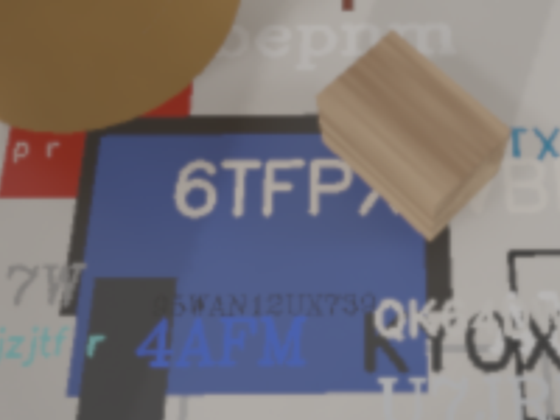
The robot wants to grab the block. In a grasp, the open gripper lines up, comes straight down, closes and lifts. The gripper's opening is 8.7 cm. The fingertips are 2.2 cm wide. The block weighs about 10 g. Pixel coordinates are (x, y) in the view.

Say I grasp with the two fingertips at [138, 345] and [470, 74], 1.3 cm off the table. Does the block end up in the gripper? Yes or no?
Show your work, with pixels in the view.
Way in: clear.
The fingers overlap it by 1.0 cm from their tips.
Width at the pads: 2.2 cm
Once gripped, the pads press on it head-on.
Weight: about 10 g
Center of mass: [411, 136], 0.2 cm horizontally from the middle of where it's gripped
The pads can hold that.
Answer: Yes
